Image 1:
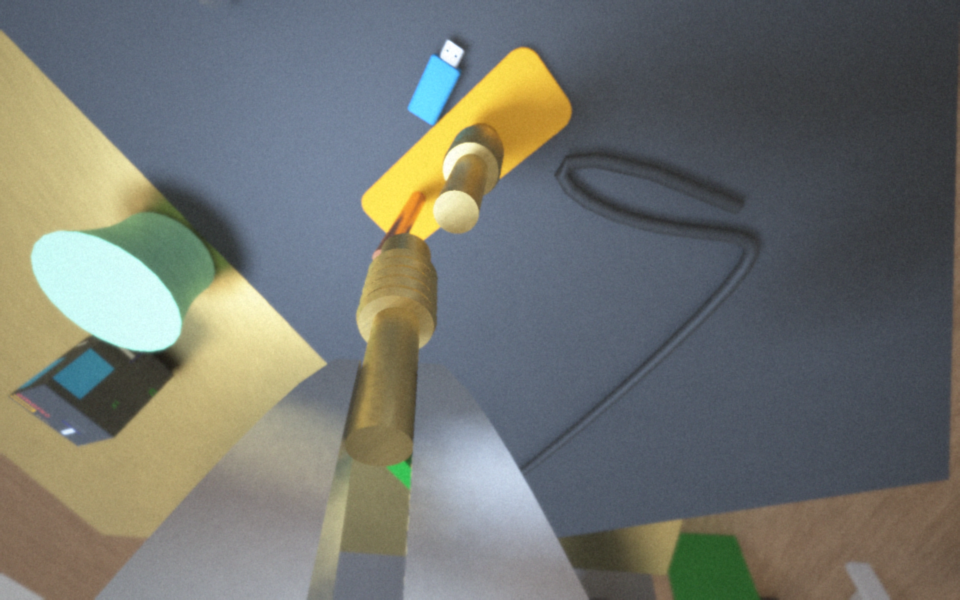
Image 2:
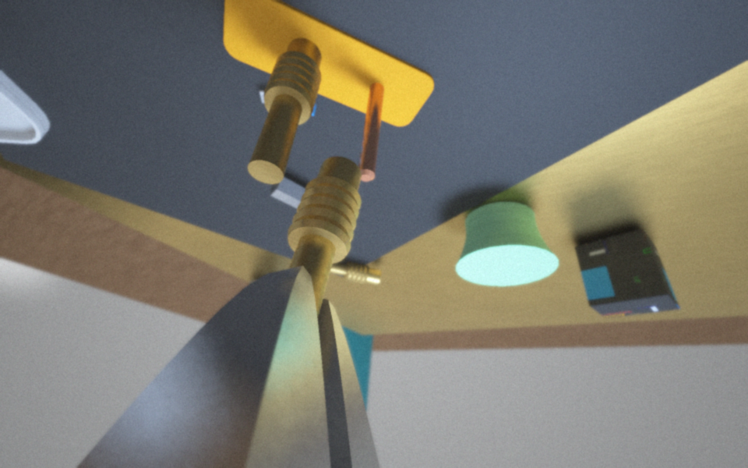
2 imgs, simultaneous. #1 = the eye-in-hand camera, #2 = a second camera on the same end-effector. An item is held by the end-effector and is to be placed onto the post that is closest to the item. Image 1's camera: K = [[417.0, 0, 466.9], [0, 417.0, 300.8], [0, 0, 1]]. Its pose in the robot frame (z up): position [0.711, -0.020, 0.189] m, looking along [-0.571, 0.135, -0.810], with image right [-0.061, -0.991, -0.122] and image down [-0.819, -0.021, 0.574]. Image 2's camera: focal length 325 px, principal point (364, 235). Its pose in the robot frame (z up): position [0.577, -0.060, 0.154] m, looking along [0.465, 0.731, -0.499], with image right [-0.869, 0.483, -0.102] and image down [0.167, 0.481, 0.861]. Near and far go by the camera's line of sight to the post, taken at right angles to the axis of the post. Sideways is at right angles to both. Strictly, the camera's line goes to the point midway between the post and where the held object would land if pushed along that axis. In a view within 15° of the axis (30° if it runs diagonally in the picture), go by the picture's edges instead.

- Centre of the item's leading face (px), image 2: (341, 172)
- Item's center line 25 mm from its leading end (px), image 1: (400, 297)
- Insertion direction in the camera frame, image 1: [0.12, -0.57, 0.81]

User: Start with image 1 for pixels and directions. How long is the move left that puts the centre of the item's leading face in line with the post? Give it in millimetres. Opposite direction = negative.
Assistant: +6.4
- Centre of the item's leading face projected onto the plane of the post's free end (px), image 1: (409, 249)
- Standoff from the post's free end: 4.2 mm
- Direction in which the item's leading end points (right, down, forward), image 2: [0.16, -0.76, 0.63]
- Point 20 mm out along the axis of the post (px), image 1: (364, 292)
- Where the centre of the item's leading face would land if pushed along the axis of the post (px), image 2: (342, 165)

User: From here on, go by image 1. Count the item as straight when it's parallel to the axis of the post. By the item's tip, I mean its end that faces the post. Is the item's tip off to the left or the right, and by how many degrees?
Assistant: The left, 9°

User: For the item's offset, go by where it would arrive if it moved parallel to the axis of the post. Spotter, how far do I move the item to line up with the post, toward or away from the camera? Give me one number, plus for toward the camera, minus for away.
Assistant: -10.2 mm

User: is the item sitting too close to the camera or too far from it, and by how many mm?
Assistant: too close to the camera, 10.2 mm
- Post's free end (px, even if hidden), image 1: (381, 261)
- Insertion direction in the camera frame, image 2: [0.10, -0.86, 0.50]
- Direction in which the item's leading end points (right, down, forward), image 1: [-0.05, -0.59, 0.81]
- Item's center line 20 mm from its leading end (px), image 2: (329, 207)
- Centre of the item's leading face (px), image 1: (406, 255)
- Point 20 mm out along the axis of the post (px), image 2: (360, 216)
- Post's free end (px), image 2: (365, 178)

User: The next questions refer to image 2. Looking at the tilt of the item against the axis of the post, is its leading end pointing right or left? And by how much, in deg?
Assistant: Right, 5°
